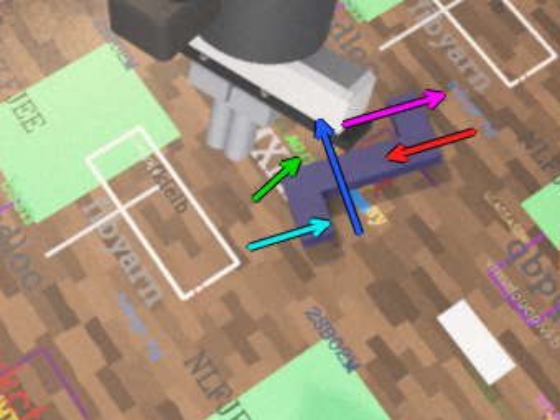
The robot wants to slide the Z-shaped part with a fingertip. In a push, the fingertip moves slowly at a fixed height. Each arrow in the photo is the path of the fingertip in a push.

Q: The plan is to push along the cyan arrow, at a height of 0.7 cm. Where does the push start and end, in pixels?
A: From [250, 247] to [326, 223]

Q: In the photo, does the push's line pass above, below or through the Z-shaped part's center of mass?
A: Below it

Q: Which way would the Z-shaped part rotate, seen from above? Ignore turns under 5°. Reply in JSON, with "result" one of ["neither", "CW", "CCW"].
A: {"result": "CCW"}
